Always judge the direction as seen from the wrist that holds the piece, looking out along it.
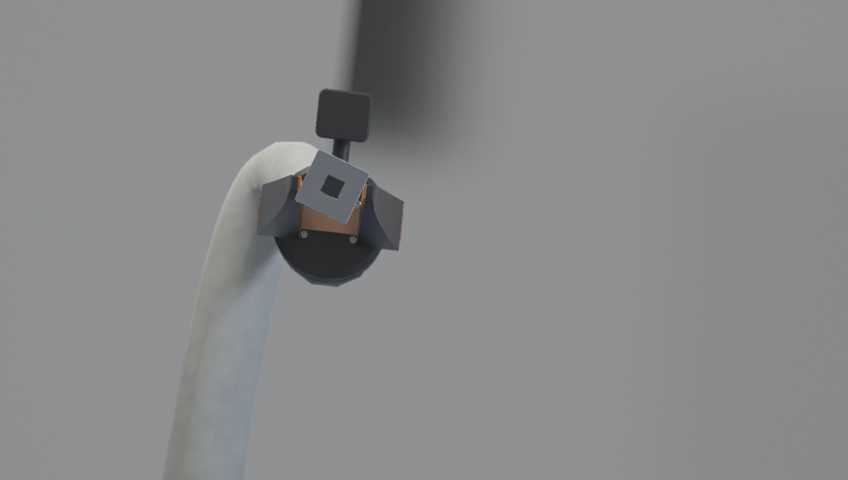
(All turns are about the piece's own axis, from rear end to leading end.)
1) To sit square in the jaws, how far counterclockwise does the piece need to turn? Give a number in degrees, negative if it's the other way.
-19
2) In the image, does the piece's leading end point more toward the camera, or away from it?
toward
